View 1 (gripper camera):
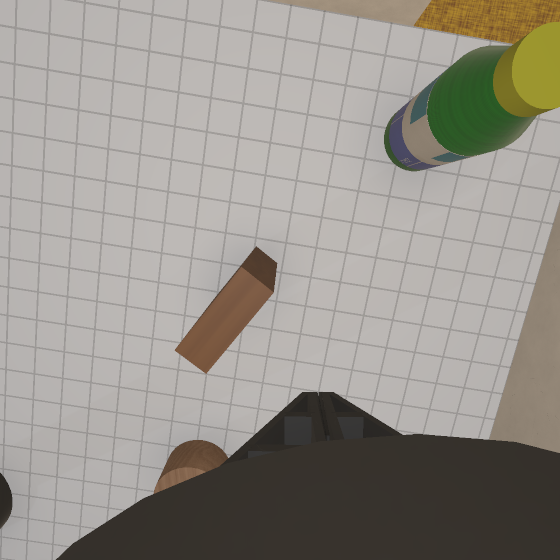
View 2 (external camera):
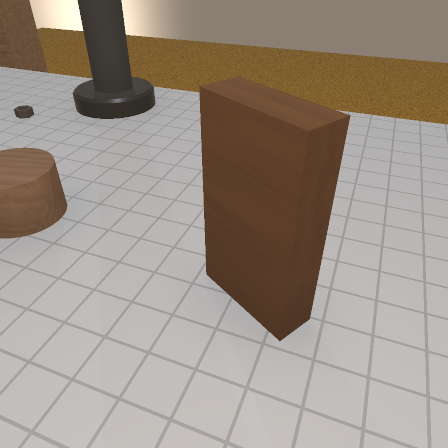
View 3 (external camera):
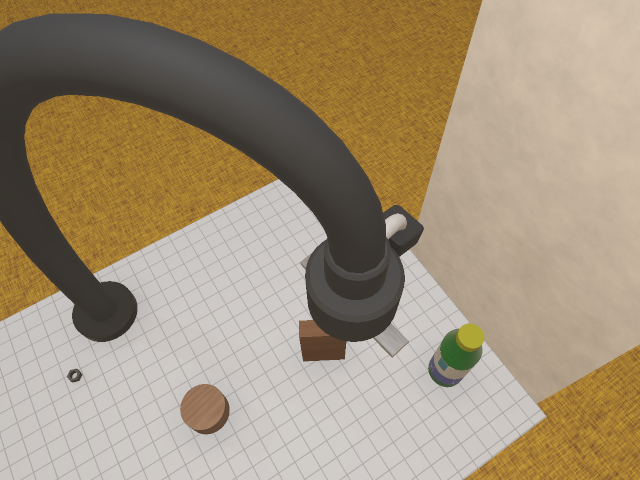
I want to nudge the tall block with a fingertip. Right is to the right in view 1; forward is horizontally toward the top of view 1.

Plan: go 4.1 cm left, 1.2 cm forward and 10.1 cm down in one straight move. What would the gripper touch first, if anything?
The tall block
